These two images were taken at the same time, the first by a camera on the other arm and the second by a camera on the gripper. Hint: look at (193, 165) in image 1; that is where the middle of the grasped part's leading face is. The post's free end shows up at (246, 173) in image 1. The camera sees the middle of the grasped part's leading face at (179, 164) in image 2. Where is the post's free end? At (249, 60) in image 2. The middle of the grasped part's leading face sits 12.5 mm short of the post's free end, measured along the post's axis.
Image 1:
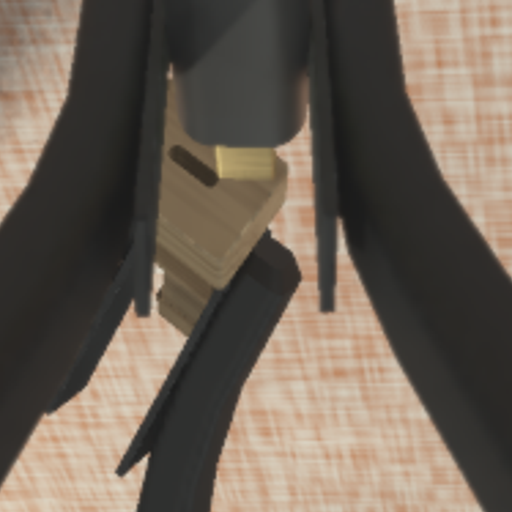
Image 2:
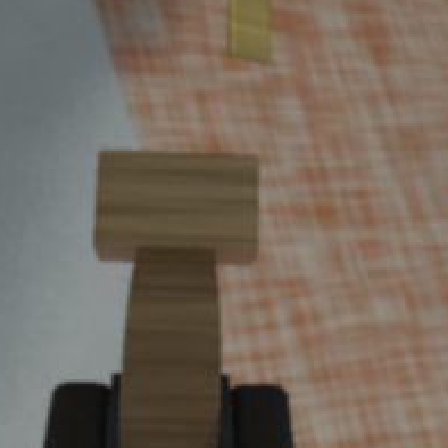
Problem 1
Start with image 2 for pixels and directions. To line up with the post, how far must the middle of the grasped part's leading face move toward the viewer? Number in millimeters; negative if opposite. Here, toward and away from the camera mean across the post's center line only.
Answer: 0.2
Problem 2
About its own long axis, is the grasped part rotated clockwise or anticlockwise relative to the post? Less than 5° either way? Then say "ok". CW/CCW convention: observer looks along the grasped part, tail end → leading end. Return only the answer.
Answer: Anticlockwise
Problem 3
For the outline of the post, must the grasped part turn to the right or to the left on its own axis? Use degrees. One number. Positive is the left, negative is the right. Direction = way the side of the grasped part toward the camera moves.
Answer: -34
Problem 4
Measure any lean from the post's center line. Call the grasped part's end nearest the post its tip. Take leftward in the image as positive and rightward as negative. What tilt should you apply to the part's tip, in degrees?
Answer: 2°
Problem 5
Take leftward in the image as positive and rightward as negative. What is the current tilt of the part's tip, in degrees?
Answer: -2°
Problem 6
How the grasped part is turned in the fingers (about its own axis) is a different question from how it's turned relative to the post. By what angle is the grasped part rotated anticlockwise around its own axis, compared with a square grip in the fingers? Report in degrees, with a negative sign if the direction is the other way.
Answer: 0
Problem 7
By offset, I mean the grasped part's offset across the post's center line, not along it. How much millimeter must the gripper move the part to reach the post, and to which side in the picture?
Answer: 8.3 mm to the right
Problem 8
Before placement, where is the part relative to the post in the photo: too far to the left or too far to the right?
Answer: It's too far to the left.
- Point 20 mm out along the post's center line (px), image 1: (250, 234)
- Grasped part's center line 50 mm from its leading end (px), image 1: (199, 291)
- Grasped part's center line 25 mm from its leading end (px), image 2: (170, 390)
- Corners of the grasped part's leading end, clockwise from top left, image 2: (97, 148), (260, 153), (253, 179), (103, 174)
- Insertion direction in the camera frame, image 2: [0.00, -0.95, 0.32]
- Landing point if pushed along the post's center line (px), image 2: (179, 60)
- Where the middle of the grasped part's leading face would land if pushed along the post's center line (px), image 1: (188, 124)
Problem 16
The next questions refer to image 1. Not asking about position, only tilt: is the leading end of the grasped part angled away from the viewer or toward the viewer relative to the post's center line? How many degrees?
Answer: Toward, 1°
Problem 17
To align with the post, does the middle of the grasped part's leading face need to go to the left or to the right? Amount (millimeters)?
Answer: Right, 5.6 mm
